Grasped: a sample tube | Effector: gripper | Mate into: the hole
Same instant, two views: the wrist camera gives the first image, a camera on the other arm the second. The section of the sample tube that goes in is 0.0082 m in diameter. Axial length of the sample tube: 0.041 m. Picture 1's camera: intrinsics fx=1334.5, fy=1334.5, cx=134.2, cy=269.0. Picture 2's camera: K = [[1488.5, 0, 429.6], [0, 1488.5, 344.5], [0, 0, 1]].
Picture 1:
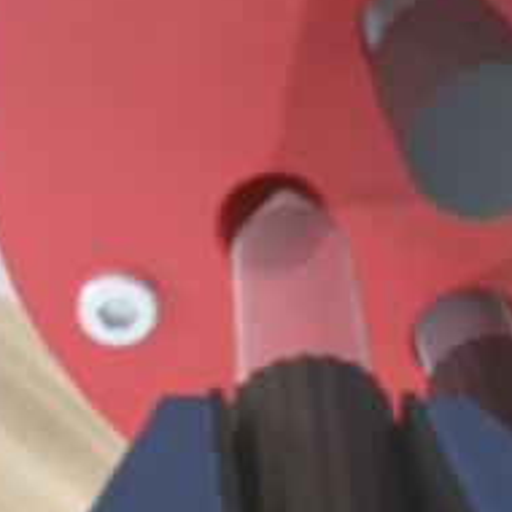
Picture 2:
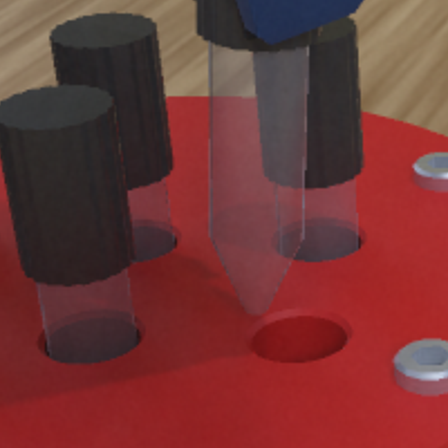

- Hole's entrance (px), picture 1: (275, 226)
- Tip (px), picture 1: (285, 202)
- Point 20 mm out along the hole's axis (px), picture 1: (298, 357)
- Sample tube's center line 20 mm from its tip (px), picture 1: (302, 361)
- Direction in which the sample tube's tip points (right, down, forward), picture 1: [0.04, -0.55, 0.84]
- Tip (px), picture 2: (255, 309)
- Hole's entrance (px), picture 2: (298, 334)
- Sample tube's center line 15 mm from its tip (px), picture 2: (257, 155)
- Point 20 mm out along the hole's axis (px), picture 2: (281, 135)
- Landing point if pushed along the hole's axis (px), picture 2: (259, 345)
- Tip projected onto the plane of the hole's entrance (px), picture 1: (281, 182)
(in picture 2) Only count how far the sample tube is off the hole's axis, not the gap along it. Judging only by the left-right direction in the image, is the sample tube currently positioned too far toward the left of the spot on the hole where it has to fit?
Yes
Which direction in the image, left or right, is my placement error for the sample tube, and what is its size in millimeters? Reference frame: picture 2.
Left, 4 mm
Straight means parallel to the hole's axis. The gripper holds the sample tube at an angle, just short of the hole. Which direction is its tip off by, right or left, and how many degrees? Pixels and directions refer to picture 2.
Left, 6 degrees
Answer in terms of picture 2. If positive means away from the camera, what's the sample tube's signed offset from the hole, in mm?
-1 mm
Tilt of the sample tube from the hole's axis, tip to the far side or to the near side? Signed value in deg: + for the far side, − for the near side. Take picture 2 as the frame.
-1
